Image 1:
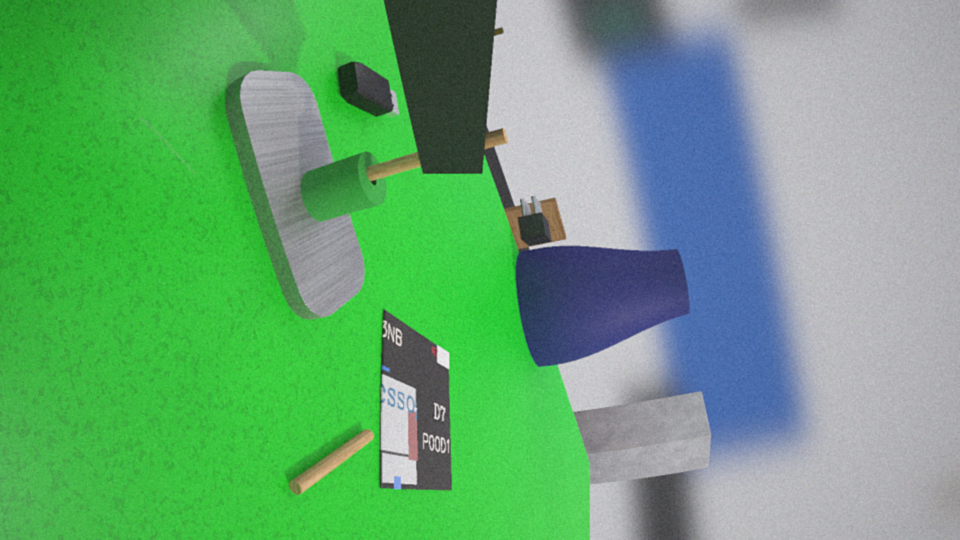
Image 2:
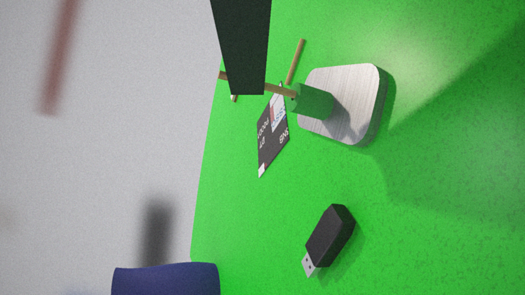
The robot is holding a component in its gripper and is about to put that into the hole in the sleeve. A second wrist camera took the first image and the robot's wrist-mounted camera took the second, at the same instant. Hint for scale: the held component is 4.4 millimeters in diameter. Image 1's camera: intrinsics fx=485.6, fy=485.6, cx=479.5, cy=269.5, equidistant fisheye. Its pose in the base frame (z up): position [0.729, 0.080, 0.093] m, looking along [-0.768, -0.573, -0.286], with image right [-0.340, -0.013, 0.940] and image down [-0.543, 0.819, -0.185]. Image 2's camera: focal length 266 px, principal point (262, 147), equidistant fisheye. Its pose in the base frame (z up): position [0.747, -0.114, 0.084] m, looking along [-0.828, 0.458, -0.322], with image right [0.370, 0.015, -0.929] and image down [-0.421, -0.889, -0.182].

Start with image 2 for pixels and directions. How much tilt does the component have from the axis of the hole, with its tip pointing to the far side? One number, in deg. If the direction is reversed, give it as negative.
0
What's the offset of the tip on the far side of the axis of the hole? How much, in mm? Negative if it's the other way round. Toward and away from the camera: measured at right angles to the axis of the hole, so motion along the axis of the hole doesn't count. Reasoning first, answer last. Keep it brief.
Image 2: tip at (294, 94), hole at (293, 96)
Image 1: tip at (370, 173), hole at (372, 178)
Let g be the gap along the axis, d the offset away from image 2's camera, and s the offset downward in image 2
s ≈ -1.4 mm
In image 2 it looks -0.4 mm out along the axis: 0.92 g + 0.39 d = -0.4
In image 1 it looks -1.5 mm across the axis (down is positive): 1.0 d + 0.06 s = -1.5
Solving: g = 0.2 mm, d = -1.4 mm
Answer: -1.4
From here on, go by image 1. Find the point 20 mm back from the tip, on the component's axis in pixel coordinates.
(430, 155)
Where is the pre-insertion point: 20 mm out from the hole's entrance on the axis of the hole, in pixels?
(433, 160)
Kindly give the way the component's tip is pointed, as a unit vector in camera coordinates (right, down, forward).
[-0.94, 0.19, 0.29]
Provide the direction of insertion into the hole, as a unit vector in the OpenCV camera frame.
[-0.94, 0.19, 0.29]
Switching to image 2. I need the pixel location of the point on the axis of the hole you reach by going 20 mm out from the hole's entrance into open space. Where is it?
(259, 87)
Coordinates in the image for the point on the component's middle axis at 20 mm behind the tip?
(260, 84)
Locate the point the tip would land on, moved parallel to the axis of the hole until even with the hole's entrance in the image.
(294, 94)
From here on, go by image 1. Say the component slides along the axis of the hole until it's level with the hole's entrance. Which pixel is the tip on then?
(369, 173)
